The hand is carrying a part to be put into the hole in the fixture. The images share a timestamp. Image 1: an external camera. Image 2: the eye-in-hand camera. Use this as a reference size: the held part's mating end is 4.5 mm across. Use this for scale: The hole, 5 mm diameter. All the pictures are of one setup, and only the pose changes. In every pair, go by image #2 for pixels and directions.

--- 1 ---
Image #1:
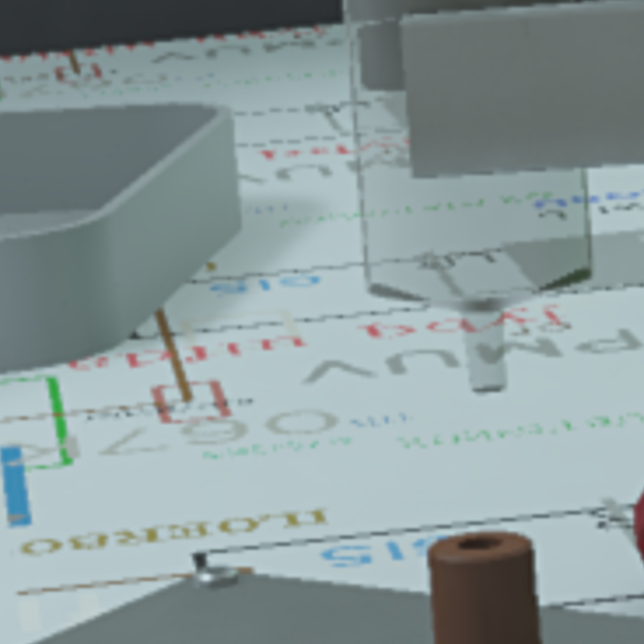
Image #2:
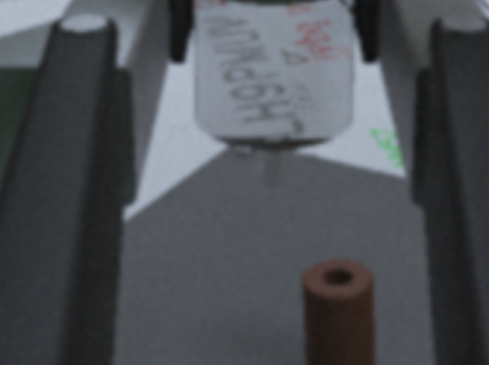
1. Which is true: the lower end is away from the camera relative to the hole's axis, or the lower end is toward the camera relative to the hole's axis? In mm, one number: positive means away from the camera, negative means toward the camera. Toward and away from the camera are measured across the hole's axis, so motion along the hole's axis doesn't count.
-2.7
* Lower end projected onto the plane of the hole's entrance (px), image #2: [280, 289]
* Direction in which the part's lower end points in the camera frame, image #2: [0.00, 0.95, 0.31]

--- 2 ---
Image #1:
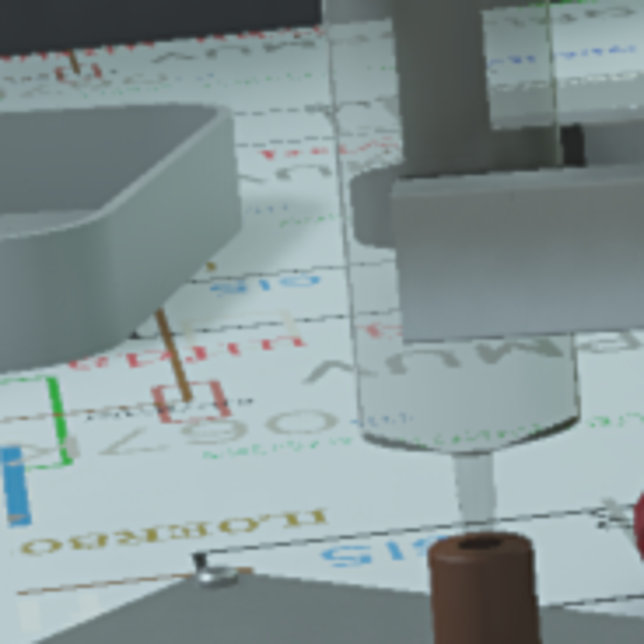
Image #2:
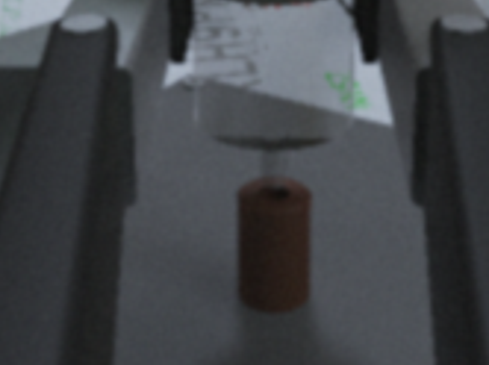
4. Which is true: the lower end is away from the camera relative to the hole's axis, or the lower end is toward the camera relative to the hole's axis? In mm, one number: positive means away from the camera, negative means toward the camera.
0.0
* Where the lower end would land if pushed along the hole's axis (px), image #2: [273, 192]
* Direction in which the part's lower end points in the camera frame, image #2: [0.00, 0.95, 0.31]

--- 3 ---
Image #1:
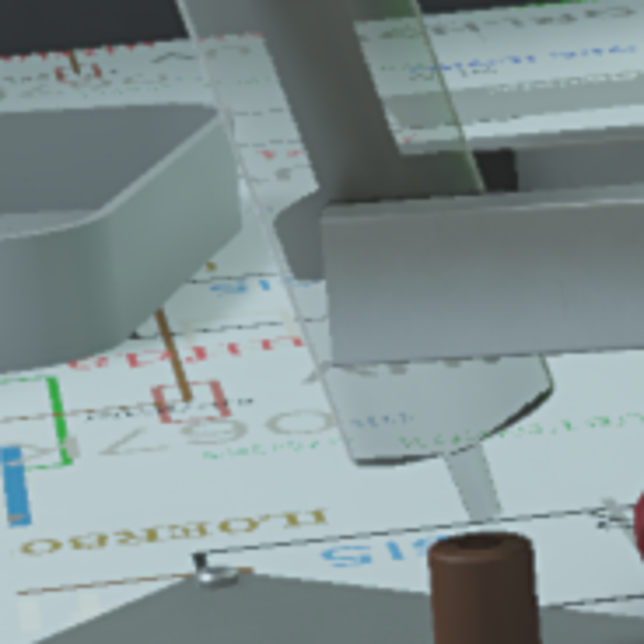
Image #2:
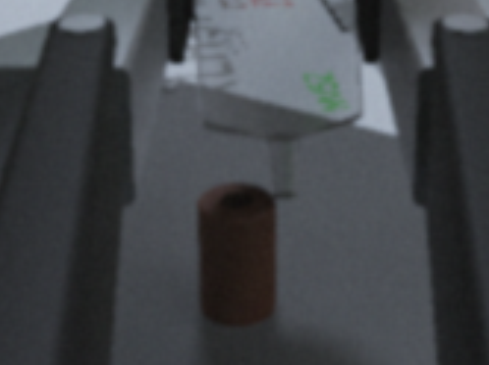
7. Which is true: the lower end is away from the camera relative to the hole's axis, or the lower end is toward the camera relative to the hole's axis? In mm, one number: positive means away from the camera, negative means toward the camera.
-0.6
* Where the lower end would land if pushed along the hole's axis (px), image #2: [286, 202]
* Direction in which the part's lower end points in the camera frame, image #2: [0.06, 1.00, 0.06]

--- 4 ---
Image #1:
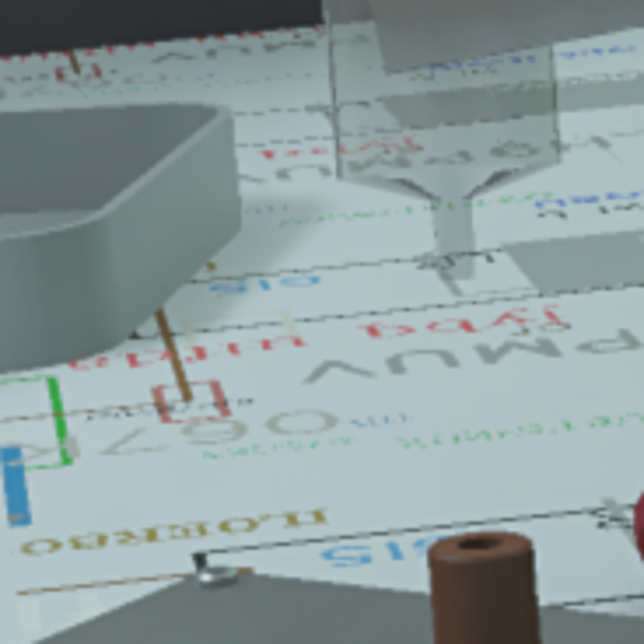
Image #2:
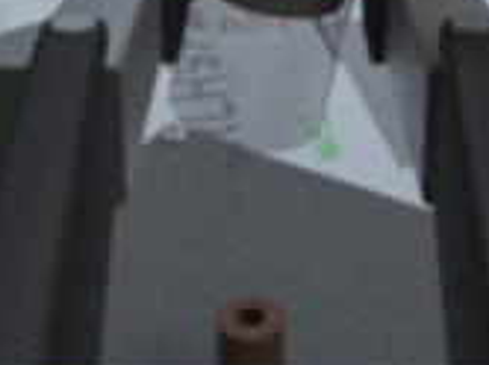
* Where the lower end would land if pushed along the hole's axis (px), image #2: [235, 316]
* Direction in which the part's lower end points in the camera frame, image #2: [-0.19, 0.89, 0.41]

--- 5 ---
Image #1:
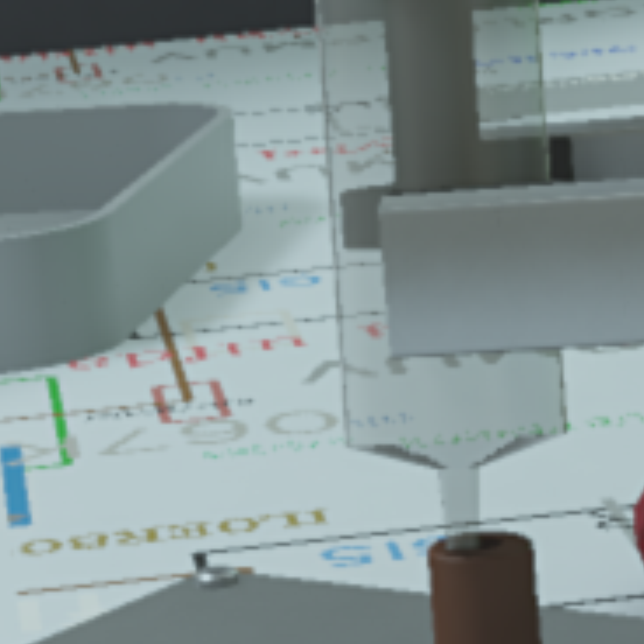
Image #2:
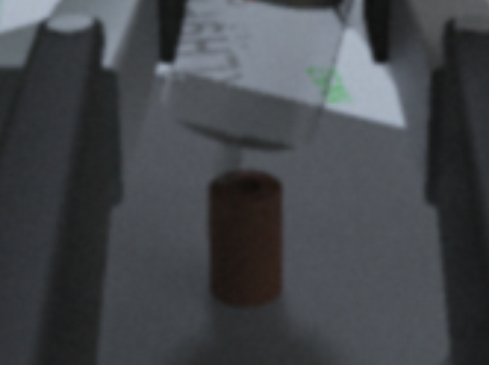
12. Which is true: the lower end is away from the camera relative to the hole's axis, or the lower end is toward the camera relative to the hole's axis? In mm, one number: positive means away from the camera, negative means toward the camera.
1.7
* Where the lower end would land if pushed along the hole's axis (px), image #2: [224, 181]
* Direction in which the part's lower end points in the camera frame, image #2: [-0.23, 0.92, 0.30]

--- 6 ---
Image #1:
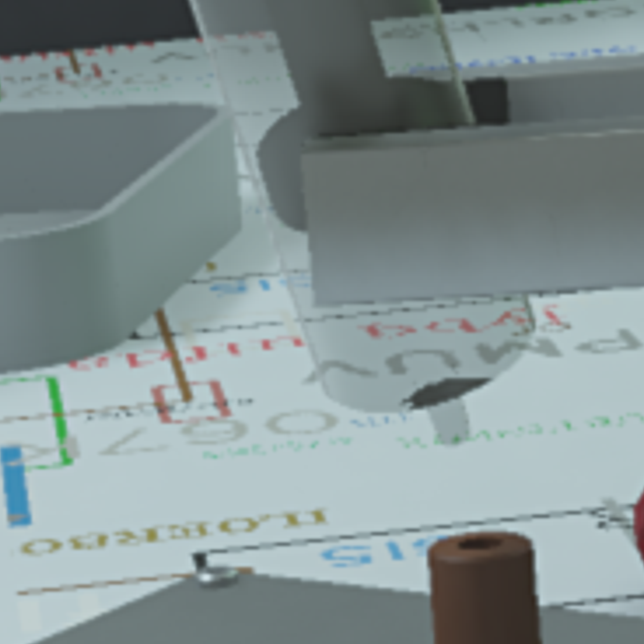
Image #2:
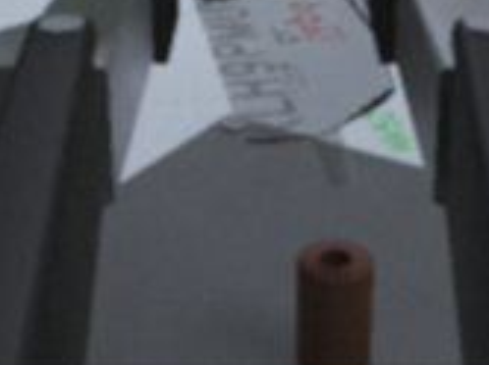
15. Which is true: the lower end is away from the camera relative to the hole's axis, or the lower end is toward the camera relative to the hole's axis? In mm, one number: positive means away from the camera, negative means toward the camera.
1.8
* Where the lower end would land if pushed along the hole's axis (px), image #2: [341, 251]
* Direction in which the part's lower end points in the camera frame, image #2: [0.32, 0.94, 0.12]
